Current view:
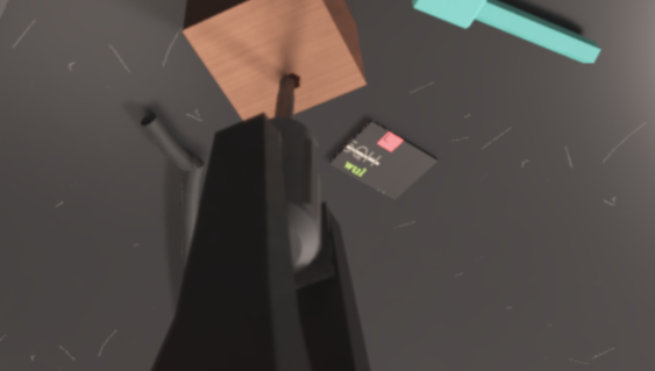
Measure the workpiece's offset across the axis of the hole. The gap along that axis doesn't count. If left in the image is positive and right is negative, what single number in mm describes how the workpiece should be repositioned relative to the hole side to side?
-1 mm
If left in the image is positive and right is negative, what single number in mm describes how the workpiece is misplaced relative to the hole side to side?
+1 mm
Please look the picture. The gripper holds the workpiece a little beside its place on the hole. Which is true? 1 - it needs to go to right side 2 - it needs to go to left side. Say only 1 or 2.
1
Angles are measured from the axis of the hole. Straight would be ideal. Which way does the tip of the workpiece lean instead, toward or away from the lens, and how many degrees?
Away from the lens, 15°
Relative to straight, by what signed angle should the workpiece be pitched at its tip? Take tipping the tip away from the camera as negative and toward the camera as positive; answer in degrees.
+15°
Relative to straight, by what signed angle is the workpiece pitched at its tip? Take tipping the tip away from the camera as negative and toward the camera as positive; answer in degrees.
-15°
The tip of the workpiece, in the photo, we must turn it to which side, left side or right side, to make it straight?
left
